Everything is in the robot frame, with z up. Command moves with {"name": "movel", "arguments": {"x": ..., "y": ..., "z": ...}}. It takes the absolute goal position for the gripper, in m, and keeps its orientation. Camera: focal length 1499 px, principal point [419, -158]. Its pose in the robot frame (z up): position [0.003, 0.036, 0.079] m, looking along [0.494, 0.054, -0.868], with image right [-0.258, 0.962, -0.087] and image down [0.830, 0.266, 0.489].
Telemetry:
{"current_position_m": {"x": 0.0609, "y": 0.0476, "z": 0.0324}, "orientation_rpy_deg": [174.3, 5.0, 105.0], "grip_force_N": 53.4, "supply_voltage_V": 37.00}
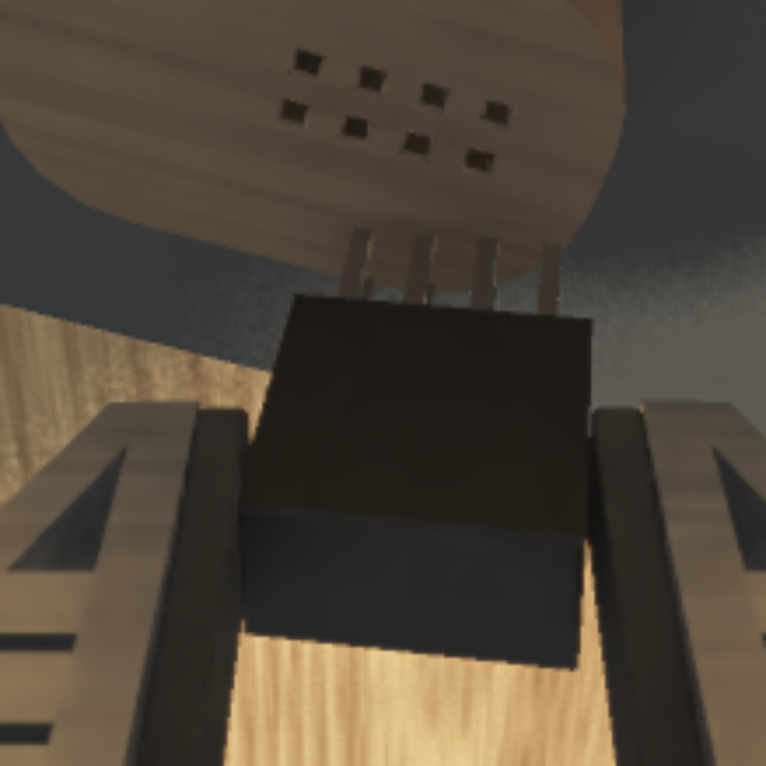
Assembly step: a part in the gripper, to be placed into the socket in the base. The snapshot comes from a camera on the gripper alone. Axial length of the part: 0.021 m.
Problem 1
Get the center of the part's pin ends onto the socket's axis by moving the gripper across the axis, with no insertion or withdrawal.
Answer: {"name": "movel", "arguments": {"x": 0.0528, "y": 0.0417, "z": 0.0324}}
